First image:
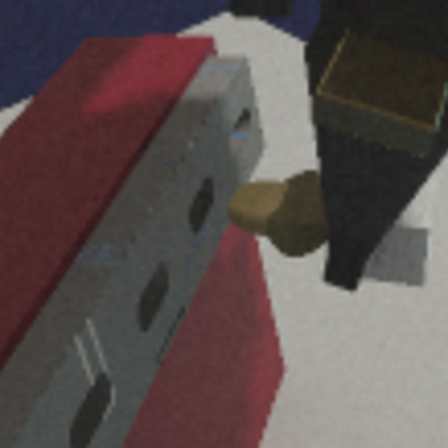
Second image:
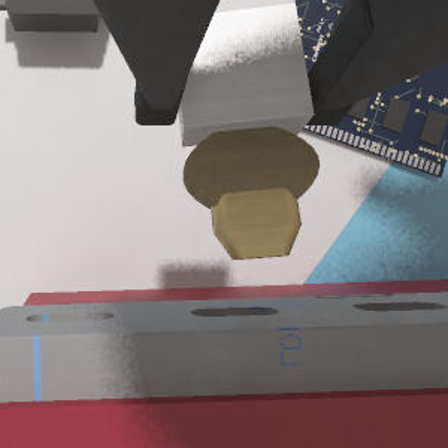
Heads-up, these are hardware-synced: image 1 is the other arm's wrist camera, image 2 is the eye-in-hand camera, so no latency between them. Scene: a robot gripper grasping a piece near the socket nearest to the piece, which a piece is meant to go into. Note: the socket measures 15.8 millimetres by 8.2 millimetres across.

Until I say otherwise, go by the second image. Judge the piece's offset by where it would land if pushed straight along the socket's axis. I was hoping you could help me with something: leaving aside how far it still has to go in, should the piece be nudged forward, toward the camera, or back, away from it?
back

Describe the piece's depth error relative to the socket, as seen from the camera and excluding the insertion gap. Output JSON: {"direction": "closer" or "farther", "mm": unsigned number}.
{"direction": "closer", "mm": 2.9}

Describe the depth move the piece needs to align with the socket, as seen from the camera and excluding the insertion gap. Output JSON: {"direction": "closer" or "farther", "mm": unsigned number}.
{"direction": "farther", "mm": 2.9}

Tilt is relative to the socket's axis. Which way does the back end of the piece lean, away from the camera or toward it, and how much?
Away from the camera, 8 degrees.

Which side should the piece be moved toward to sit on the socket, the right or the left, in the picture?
left

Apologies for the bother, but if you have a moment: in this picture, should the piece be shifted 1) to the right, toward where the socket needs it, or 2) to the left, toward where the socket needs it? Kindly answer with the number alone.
2

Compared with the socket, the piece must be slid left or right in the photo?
Left

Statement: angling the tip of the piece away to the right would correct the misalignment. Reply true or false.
false

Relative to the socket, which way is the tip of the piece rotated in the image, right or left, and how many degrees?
Right, 4 degrees

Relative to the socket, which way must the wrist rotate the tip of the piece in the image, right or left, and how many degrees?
Left, 4 degrees
